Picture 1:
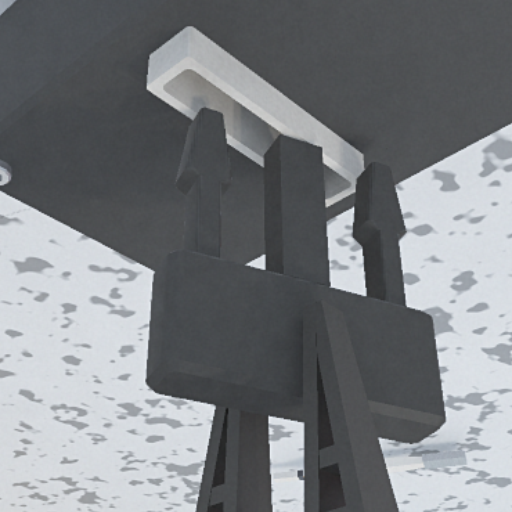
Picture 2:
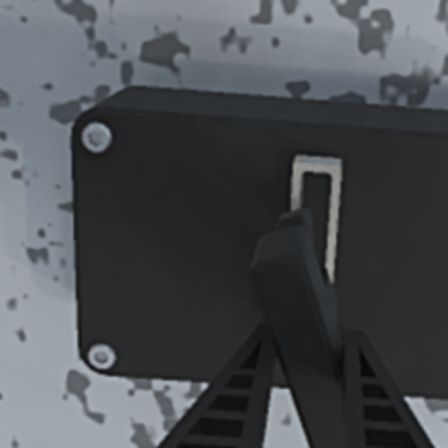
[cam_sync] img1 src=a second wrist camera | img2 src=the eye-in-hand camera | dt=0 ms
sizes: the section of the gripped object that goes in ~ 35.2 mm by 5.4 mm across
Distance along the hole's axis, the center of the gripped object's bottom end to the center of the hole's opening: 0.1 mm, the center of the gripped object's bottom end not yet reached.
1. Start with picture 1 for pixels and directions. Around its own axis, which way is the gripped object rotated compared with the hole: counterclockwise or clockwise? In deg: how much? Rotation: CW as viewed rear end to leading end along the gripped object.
Counterclockwise, 20.8°

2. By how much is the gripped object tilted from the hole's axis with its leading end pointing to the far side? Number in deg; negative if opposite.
0.0

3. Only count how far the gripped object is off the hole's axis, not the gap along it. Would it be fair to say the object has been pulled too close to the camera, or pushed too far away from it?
pushed

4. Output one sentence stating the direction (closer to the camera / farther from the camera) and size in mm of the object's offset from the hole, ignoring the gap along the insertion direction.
The object is 2.1 mm farther from the camera.

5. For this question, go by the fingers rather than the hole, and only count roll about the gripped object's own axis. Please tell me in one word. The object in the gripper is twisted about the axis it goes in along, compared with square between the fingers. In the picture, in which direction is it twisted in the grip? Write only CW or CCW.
CCW

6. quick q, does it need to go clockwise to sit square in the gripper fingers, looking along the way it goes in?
yes

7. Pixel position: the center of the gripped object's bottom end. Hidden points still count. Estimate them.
[292, 148]

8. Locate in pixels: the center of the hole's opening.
[263, 139]

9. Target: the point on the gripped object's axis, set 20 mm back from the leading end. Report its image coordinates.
[296, 260]

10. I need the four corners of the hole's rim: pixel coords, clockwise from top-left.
[159, 87], [188, 66], [354, 184], [325, 200]

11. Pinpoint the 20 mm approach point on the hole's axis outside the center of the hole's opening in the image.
[264, 251]

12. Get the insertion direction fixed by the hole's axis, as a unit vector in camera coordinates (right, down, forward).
[0.00, -0.81, 0.59]

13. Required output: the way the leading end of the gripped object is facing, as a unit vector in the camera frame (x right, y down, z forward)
[0.00, -0.81, 0.59]

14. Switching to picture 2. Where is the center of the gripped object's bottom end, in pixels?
[318, 287]

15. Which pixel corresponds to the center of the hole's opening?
[310, 264]

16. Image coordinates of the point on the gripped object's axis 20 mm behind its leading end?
[316, 325]

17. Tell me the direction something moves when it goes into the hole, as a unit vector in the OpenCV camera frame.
[0.00, -0.38, 0.92]

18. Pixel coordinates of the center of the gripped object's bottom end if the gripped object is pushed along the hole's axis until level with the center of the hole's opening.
[318, 287]

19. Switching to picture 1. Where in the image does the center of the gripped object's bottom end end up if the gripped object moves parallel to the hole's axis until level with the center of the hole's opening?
[292, 147]
